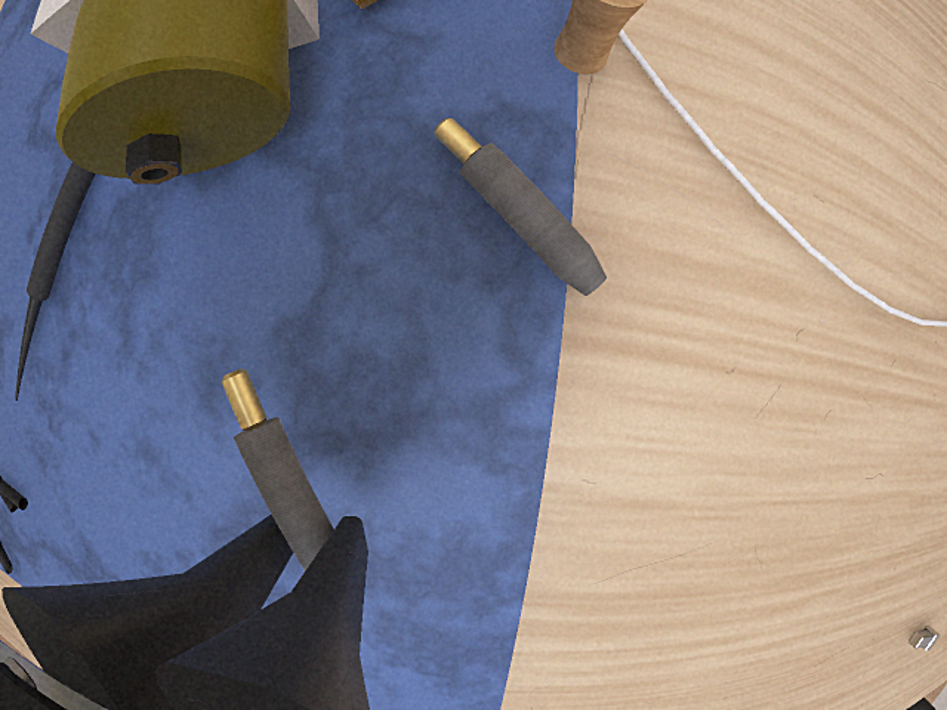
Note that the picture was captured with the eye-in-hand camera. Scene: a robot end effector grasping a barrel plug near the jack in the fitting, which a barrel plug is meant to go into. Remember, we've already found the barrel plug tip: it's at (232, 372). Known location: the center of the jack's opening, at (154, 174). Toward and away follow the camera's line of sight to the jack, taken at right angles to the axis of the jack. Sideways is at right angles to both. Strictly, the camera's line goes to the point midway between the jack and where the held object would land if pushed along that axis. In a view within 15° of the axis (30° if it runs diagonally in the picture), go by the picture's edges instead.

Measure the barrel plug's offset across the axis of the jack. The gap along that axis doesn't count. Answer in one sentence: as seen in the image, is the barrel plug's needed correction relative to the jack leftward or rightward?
Its needed correction is leftward.
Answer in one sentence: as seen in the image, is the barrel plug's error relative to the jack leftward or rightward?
Its error is rightward.
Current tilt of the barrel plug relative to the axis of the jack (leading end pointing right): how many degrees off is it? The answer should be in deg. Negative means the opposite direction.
-9.4
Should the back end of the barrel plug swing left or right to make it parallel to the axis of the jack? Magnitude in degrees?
Left, 9.4°
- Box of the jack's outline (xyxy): [140, 168, 168, 179]
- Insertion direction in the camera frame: [-0.16, -0.98, -0.13]
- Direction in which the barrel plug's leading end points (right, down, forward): [-0.36, -0.93, -0.13]
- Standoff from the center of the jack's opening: 43 mm
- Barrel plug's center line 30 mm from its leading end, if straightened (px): (274, 519)
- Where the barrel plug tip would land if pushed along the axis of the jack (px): (206, 152)
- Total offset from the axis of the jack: 14 mm
